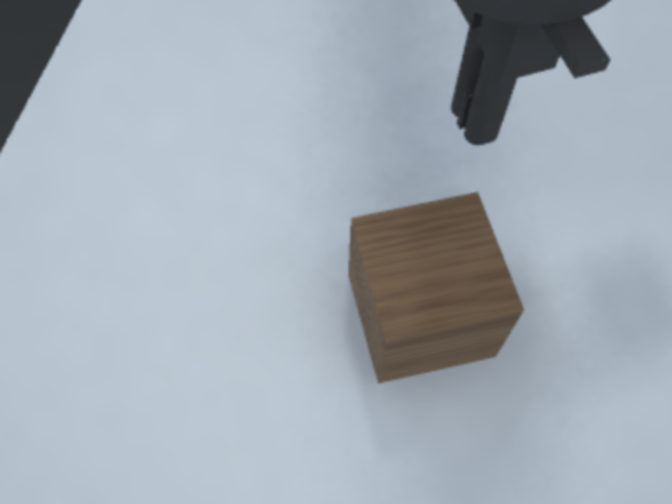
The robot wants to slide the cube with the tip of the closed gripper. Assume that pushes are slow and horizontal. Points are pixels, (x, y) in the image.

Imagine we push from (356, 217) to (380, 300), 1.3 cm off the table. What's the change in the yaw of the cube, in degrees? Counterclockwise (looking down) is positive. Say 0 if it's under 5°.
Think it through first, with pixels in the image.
In the image, it goes mostly down.
The center of mass is at (426, 290). Projected to the push's height, it's at (422, 303).
The push's line passes left of the center of mass.
Pushing down, left of the center of mass, turns it counterclockwise.
Answer: 34
